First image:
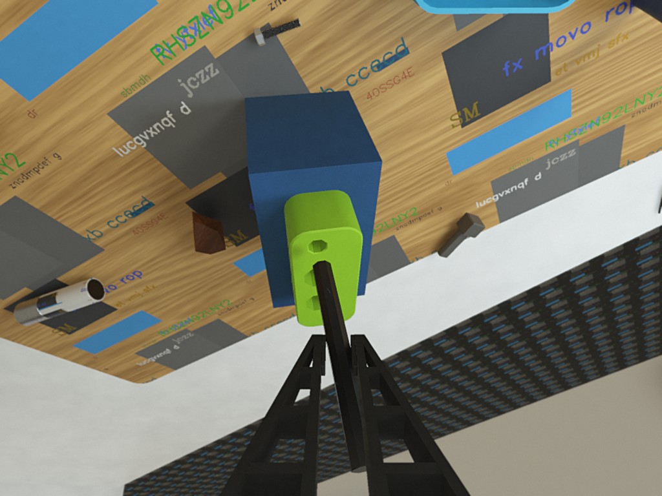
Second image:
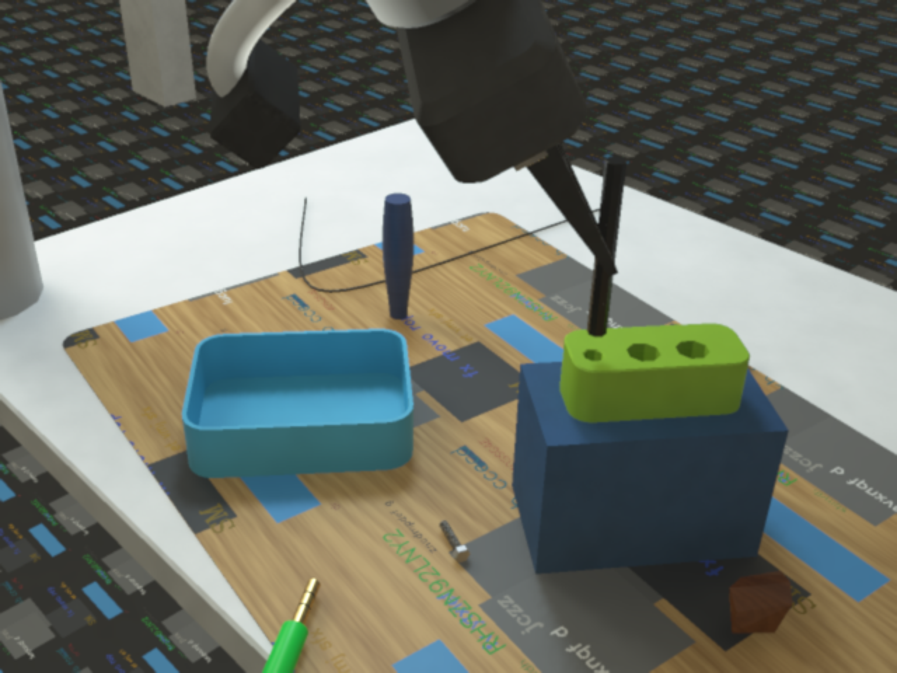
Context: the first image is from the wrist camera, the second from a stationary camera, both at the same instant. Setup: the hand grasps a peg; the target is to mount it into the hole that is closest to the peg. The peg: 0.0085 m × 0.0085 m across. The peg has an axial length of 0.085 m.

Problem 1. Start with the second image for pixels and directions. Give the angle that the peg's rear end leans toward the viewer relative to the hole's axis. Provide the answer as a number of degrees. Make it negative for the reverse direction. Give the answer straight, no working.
0
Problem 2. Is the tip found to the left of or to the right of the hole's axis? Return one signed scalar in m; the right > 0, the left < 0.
0.000
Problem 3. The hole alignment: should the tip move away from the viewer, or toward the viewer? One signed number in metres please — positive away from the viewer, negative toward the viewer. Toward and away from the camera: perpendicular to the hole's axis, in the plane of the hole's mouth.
0.000
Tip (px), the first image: x=321, y=266
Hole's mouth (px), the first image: x=317, y=247
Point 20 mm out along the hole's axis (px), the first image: x=324, y=278
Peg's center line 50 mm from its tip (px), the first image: x=342, y=366
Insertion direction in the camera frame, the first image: [-0.18, -0.72, 0.67]
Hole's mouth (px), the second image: x=593, y=354
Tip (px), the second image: x=596, y=332
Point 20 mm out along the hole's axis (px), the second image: x=597, y=318
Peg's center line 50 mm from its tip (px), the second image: x=607, y=235
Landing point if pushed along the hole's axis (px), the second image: x=594, y=354
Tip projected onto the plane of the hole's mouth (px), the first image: x=317, y=247
